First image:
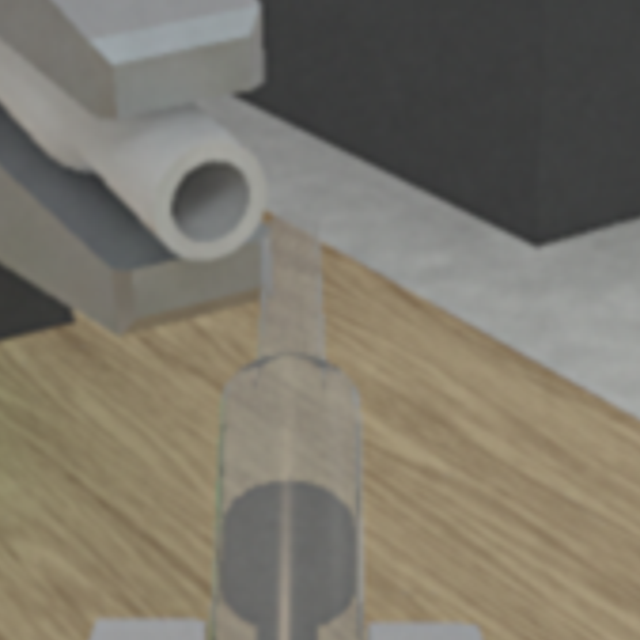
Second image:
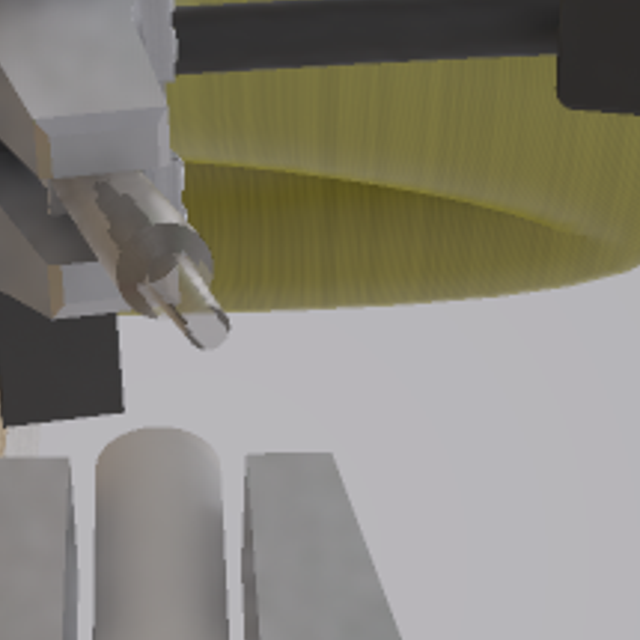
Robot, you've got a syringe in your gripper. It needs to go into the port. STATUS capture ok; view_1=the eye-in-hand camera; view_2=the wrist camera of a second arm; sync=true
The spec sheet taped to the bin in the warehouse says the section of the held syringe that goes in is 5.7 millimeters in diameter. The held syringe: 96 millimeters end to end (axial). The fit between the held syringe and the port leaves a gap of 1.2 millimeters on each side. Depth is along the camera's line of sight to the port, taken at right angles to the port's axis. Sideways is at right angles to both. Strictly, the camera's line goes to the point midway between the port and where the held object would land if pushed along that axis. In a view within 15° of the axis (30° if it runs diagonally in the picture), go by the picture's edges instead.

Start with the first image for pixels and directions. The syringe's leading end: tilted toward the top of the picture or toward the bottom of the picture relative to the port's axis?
Up

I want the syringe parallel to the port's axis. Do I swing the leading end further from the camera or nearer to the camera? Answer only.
Nearer

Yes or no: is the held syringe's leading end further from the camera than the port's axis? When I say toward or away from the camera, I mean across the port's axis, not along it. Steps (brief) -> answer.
The first image: leading end at [292, 233], port at [210, 201]
The second image: leading end at [208, 328], port at [158, 470]
Let g be the gap along the axis, d the offset away from the first image's camera, and s the offset downward in the first image
s ≈ -3.1 mm
In the first image it looks 7.0 mm out along the axis: 0.54 g + 0.84 d + 0.01 s = 7.0
In the second image it looks 5.3 mm across the axis (right is positive): -0.78 d - 0.63 s = 5.3
Solving: g = 19.7 mm, d = -4.3 mm
=> No

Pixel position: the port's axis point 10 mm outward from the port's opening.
[253, 243]

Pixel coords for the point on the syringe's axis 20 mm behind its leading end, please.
[290, 384]

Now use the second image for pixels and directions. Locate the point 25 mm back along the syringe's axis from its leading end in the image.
[161, 267]

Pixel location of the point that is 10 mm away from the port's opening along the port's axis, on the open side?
[156, 394]

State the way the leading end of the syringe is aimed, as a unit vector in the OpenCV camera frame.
[0.21, 0.41, -0.89]

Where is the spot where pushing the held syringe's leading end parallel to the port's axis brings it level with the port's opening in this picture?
[214, 471]

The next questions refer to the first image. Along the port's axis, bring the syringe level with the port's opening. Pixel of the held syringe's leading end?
[203, 149]
